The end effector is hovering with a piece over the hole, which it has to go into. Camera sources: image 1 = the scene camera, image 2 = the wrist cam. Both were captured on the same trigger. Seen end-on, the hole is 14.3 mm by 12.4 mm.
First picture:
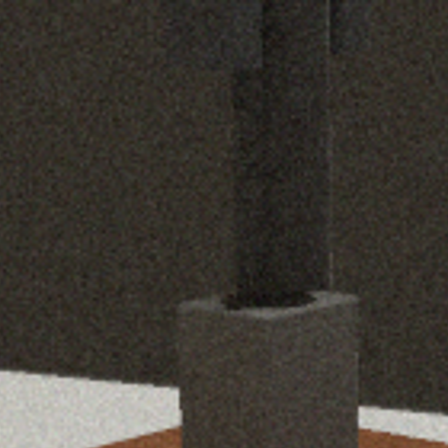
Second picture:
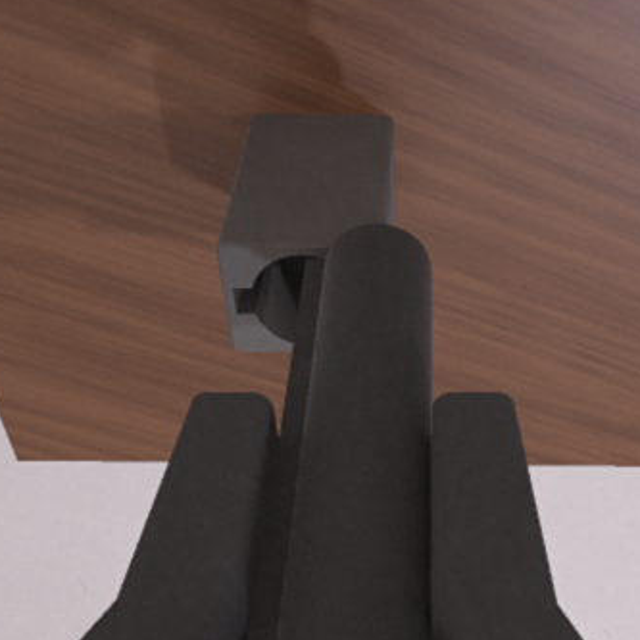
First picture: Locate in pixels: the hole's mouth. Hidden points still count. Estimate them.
(267, 299)
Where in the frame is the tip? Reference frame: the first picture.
(285, 285)
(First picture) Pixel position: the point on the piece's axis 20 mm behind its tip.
(283, 128)
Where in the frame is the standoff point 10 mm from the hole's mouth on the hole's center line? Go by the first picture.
(265, 220)
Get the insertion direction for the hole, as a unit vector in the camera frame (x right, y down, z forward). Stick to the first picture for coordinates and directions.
[0.01, 0.96, 0.29]
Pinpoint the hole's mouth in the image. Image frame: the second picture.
(305, 302)
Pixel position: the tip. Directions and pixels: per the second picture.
(378, 271)
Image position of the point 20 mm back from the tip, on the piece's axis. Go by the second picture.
(370, 387)
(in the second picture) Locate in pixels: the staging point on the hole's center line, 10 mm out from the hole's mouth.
(297, 356)
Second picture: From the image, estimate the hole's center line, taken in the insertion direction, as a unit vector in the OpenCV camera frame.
[0.00, -0.73, 0.69]
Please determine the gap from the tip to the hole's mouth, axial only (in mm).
0.2
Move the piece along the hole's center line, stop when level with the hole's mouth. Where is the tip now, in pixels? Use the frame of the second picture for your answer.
(378, 270)
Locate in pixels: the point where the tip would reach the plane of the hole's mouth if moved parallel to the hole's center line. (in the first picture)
(285, 286)
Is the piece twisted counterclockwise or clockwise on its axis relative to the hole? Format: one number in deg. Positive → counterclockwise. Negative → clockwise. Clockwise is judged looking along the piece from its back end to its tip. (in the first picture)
1
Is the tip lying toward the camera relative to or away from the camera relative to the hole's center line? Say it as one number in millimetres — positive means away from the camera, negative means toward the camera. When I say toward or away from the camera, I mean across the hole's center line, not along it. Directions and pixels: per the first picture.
9.1
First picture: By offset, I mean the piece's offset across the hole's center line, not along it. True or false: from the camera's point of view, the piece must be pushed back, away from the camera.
False
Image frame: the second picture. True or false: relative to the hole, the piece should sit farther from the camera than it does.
True
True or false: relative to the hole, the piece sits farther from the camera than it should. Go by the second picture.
False
